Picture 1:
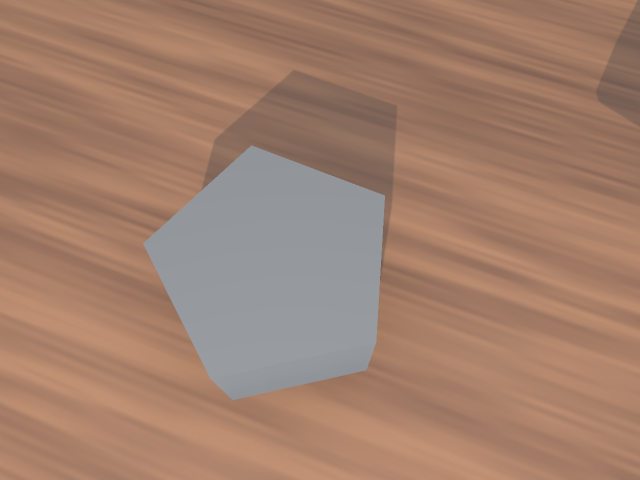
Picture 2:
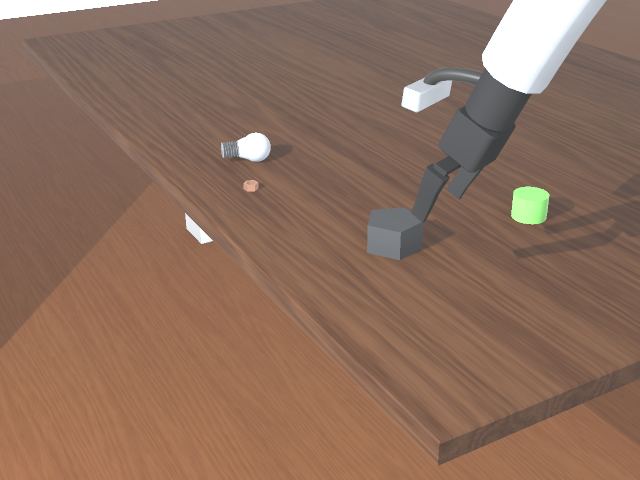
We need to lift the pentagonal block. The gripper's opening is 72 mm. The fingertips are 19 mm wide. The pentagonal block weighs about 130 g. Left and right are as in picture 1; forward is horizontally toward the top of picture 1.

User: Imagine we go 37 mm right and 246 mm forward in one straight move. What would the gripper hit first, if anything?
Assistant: Nothing
